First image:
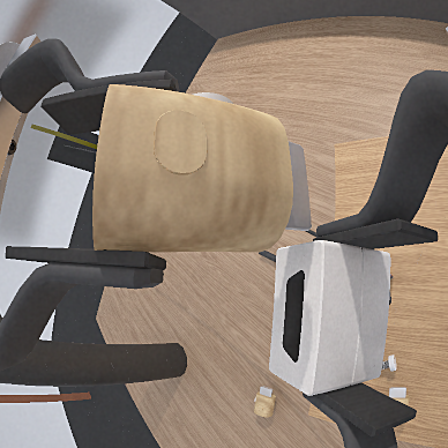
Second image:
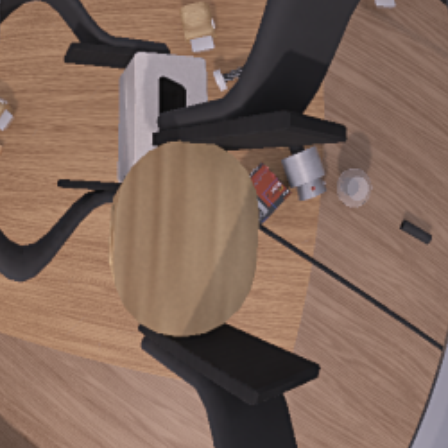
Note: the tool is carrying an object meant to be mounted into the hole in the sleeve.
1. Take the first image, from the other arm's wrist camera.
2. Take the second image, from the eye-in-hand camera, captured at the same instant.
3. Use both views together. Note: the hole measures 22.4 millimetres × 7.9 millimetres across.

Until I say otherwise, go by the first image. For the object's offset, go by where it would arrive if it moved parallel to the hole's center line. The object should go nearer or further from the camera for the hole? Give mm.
Further, 1.1 mm.

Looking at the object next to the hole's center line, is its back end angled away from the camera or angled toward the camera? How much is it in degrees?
Toward, 8 degrees

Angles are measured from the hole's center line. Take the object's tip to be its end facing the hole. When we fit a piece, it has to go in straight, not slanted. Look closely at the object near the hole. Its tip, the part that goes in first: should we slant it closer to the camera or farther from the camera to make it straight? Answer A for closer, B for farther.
A

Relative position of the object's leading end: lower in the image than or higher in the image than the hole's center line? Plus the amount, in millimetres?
Higher, 30.3 mm

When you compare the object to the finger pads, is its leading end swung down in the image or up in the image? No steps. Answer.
Up

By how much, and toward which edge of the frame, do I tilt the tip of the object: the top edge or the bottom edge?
4° toward the bottom edge

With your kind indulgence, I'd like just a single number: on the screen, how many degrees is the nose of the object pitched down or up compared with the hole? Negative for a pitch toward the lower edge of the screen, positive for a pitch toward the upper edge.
+4°

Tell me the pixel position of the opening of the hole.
(293, 315)

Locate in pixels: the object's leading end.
(299, 189)

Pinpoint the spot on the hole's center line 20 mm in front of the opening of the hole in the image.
(214, 315)

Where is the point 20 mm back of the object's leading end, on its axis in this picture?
(221, 175)

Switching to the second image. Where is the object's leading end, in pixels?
(151, 232)

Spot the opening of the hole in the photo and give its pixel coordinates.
(172, 117)

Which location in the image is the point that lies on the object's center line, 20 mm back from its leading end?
(164, 234)

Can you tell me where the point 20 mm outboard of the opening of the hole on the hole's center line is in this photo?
(199, 104)

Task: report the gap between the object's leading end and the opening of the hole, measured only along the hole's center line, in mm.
2.9 mm

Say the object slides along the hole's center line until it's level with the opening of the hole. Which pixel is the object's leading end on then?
(148, 230)

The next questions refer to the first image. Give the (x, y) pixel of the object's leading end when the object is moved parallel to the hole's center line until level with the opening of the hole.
(309, 191)

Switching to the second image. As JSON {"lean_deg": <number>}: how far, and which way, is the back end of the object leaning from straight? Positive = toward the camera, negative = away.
{"lean_deg": 7}

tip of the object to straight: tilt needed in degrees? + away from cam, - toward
-7°
